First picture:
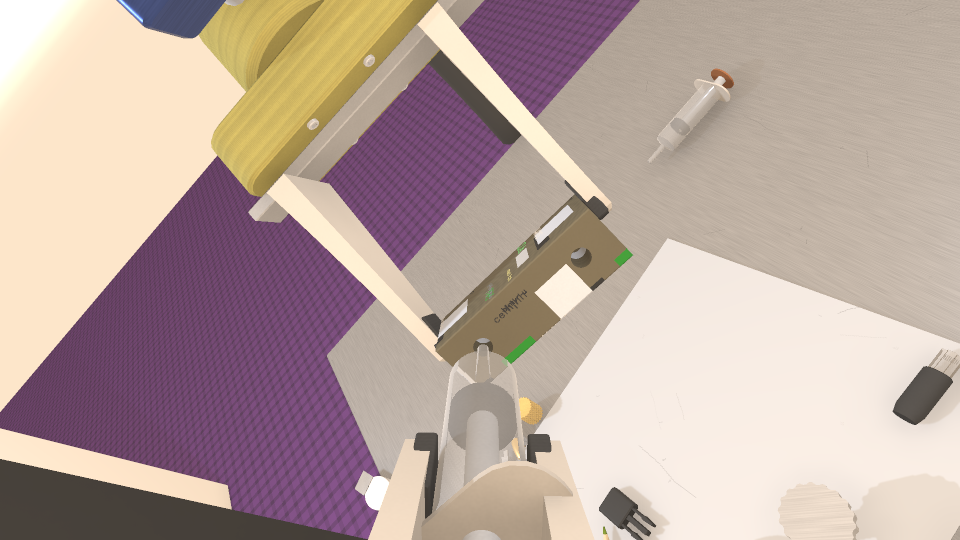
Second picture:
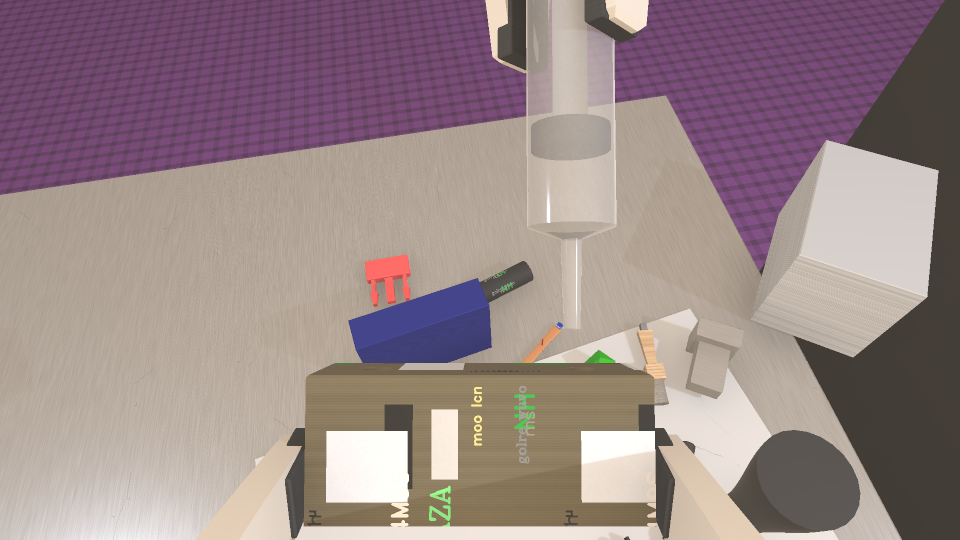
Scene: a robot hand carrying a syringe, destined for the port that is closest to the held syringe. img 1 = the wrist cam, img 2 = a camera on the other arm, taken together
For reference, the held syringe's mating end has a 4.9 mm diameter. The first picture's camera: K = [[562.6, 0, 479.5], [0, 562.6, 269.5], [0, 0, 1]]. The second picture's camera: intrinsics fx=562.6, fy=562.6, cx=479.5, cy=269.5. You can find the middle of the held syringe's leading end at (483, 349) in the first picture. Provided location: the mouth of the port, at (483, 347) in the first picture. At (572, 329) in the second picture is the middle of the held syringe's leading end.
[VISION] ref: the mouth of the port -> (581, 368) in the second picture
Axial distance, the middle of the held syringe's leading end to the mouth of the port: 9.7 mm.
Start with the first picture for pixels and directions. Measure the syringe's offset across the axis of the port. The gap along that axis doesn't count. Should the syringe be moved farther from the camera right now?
Yes
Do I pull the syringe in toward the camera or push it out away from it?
Push it out away from the camera, 3.6 mm.
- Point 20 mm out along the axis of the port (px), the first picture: (482, 371)
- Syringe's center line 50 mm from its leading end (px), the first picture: (482, 426)
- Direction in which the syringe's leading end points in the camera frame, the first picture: [0.01, -0.28, 0.96]
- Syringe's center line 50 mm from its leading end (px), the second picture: (570, 122)
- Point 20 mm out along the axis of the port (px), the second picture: (580, 286)
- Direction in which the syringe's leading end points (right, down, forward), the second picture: [0.00, 1.00, -0.05]
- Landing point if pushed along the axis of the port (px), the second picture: (572, 370)
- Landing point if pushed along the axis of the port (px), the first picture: (483, 338)
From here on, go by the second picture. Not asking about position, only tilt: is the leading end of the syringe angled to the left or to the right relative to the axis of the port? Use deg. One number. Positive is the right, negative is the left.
0
